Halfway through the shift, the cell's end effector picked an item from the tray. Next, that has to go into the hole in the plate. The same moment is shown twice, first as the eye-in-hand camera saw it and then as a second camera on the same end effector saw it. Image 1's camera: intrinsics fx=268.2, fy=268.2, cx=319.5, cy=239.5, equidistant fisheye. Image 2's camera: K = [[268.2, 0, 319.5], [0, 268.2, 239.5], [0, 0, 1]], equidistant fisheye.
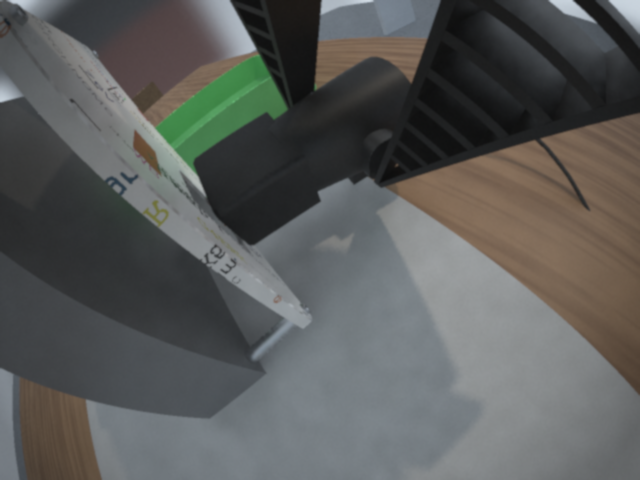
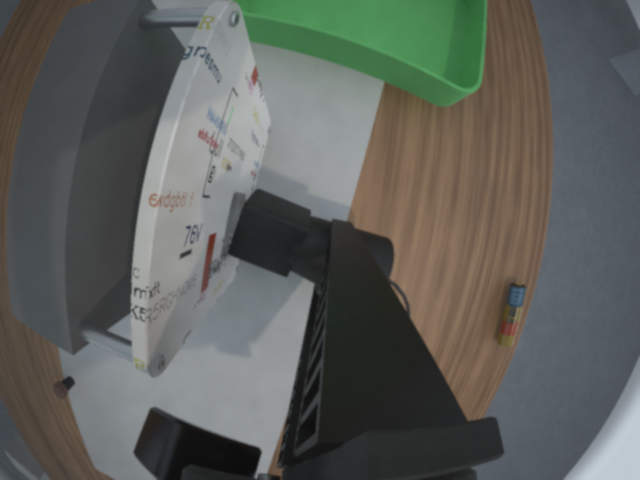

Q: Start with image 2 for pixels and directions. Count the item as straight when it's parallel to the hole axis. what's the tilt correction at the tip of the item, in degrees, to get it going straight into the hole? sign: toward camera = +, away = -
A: -4°
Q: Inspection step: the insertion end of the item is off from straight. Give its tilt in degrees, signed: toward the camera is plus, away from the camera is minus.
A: 4°
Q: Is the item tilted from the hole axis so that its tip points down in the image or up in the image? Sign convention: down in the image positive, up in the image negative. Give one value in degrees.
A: -9
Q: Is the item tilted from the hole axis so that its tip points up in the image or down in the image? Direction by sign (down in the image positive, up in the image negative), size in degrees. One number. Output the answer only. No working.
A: -9
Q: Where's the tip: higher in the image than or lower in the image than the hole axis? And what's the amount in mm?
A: Higher, 3 mm
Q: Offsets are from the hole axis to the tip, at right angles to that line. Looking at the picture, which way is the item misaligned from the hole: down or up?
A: Up
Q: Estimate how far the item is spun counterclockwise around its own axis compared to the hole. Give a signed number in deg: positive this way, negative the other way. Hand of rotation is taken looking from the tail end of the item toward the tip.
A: 18
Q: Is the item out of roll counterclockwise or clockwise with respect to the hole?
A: Counterclockwise
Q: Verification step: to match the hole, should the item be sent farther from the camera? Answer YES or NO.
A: NO
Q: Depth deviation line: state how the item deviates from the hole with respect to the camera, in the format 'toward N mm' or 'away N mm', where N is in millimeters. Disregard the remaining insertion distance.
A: away 1 mm
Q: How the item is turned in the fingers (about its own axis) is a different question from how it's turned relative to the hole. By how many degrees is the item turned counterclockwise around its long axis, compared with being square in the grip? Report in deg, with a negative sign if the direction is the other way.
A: -14
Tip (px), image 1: (221, 204)
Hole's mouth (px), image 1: (213, 211)
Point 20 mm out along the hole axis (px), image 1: (262, 167)
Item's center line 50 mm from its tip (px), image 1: (352, 123)
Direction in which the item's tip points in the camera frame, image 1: [-0.83, 0.55, -0.06]
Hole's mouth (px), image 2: (234, 224)
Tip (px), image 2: (242, 219)
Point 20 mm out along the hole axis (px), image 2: (278, 234)
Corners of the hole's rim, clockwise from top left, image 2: (233, 193), (245, 196), (234, 248), (220, 258)
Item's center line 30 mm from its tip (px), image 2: (304, 244)
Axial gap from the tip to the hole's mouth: 3 mm
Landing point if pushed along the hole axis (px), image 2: (236, 218)
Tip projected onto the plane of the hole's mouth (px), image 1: (214, 211)
